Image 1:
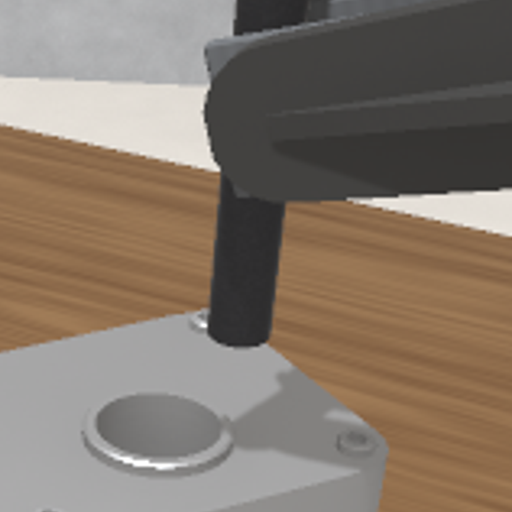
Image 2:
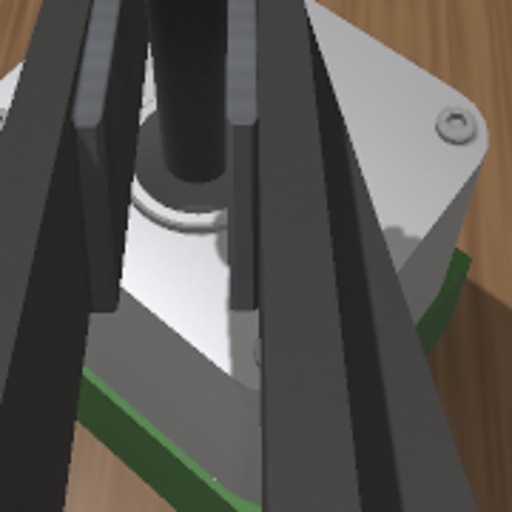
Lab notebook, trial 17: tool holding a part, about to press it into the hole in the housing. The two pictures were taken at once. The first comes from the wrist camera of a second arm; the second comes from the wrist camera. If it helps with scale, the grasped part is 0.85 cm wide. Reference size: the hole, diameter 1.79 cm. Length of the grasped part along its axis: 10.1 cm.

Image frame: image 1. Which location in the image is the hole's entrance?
(158, 425)

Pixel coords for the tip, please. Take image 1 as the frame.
(238, 332)

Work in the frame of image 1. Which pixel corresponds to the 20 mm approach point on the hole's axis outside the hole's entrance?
(169, 296)

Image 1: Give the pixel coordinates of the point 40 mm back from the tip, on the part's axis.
(269, 34)

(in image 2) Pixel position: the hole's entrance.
(198, 152)

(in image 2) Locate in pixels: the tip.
(198, 150)

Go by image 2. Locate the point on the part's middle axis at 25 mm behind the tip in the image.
(190, 18)

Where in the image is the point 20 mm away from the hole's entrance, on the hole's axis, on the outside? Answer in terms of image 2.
(198, 64)

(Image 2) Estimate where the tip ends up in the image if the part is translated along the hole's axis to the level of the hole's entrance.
(198, 221)

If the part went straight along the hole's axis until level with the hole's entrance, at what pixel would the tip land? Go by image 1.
(226, 440)

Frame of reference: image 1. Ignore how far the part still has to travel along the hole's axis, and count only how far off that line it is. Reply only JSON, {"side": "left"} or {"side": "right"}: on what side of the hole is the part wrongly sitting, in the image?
{"side": "right"}

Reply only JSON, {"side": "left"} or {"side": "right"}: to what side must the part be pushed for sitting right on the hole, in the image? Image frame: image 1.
{"side": "left"}

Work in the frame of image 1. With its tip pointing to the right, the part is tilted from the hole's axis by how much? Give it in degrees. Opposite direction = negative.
1

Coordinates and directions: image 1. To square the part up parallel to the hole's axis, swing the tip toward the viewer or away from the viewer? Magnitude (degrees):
Toward, 2°

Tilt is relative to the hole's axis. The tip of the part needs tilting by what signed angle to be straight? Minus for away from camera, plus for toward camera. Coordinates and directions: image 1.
+2°

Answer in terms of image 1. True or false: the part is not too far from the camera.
True

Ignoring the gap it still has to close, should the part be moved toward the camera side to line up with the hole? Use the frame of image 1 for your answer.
No

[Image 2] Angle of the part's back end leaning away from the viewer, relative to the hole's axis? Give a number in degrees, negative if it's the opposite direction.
0
